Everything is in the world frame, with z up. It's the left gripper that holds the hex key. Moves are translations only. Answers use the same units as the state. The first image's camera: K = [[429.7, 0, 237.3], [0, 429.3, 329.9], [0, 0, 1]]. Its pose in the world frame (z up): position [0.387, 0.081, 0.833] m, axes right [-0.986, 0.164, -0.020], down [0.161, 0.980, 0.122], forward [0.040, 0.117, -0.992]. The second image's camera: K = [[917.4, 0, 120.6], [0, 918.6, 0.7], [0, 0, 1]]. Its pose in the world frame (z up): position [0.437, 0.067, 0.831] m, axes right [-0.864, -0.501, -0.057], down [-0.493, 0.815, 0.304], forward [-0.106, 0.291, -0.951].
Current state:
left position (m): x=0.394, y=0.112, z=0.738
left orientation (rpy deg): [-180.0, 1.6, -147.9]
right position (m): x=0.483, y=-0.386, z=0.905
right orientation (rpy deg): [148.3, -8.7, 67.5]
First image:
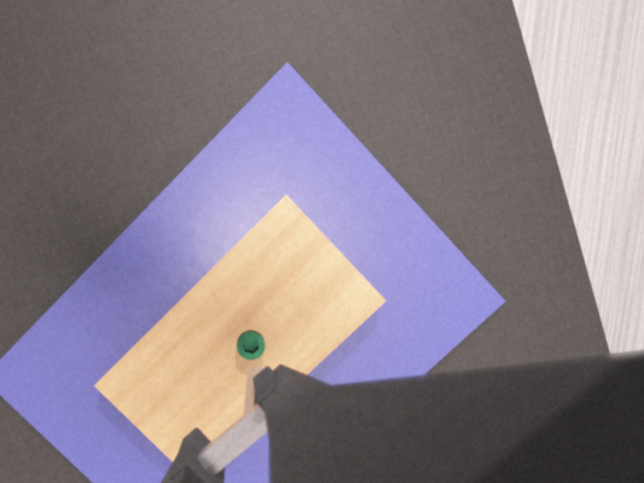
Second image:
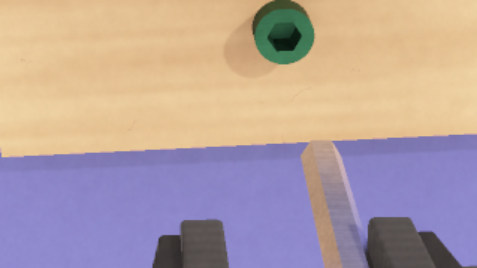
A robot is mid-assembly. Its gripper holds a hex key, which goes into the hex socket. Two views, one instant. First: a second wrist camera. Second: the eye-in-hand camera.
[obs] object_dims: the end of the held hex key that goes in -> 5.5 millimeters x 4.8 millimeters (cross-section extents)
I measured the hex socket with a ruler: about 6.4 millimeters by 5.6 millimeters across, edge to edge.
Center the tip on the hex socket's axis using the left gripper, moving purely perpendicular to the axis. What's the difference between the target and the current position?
x=0.001, y=-0.001, z=0.000
